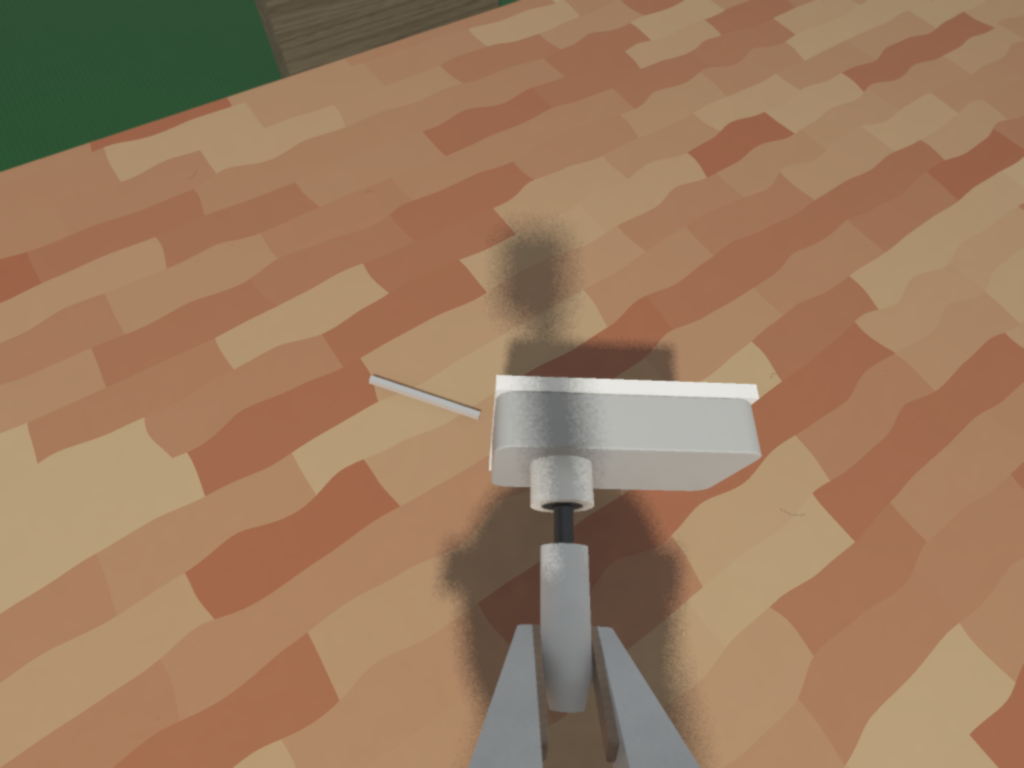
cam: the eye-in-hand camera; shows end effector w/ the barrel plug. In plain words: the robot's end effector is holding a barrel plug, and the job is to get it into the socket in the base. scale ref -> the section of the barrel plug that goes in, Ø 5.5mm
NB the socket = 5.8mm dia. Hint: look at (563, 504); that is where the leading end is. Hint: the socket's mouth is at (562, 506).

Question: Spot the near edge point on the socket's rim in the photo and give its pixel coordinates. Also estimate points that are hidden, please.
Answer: (562, 504)
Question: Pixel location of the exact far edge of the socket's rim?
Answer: (562, 508)
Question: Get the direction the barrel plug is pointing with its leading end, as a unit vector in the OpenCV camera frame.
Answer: [0.03, -0.90, 0.43]
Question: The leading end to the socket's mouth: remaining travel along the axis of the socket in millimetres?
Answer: 0 mm
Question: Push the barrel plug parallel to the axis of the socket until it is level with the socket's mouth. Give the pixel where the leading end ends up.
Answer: (563, 504)
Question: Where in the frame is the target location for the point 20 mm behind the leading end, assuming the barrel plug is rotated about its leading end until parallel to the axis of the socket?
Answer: (566, 583)
